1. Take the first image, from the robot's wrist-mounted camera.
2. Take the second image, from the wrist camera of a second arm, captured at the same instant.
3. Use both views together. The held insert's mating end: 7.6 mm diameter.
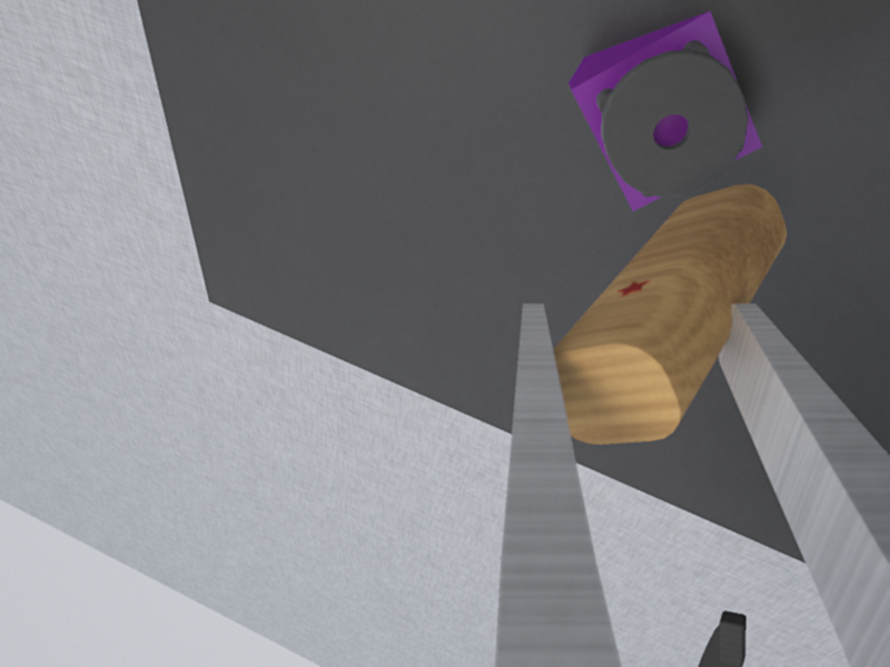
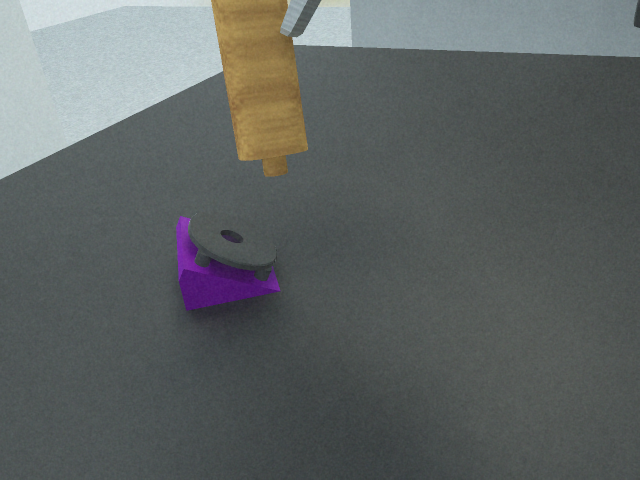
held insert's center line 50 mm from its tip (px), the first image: [649, 336]
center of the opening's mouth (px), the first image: [671, 132]
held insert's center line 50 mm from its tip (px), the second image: [250, 6]
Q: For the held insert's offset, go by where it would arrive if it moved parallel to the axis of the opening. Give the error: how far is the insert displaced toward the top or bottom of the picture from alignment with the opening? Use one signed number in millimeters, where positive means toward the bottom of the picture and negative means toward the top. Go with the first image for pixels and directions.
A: +6.3 mm
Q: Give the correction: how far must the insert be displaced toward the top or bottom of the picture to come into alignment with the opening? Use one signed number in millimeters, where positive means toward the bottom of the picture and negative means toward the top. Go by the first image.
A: -6.3 mm
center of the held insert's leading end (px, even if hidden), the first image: [736, 216]
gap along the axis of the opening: 29.9 mm
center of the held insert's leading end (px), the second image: [276, 174]
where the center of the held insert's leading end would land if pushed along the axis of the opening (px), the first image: [698, 158]
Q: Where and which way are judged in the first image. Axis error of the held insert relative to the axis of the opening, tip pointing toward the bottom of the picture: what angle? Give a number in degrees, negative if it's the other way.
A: 0
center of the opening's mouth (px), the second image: [232, 236]
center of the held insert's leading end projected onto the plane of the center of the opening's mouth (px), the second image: [243, 251]
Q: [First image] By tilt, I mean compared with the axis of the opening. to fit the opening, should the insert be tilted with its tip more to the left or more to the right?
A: left
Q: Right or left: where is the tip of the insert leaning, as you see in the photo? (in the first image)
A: right
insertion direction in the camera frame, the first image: [0.00, -0.58, 0.81]
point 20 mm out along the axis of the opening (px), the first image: [694, 167]
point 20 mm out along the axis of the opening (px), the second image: [252, 186]
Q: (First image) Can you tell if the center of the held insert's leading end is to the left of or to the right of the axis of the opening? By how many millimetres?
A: right, 7.3 mm
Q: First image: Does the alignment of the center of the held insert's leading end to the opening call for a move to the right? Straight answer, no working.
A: no
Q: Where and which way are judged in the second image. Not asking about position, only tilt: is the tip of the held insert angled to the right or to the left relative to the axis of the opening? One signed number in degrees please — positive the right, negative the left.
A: 31
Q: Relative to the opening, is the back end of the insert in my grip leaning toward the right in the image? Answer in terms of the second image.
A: No
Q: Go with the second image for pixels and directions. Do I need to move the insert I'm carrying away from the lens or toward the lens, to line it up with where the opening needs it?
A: I need to move it away from the lens.
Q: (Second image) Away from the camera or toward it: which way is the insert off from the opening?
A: toward
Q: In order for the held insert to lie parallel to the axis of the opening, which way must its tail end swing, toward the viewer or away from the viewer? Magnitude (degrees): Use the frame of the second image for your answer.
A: toward, 9°
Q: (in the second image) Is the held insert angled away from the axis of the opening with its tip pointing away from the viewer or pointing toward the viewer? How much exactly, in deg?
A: toward, 9°
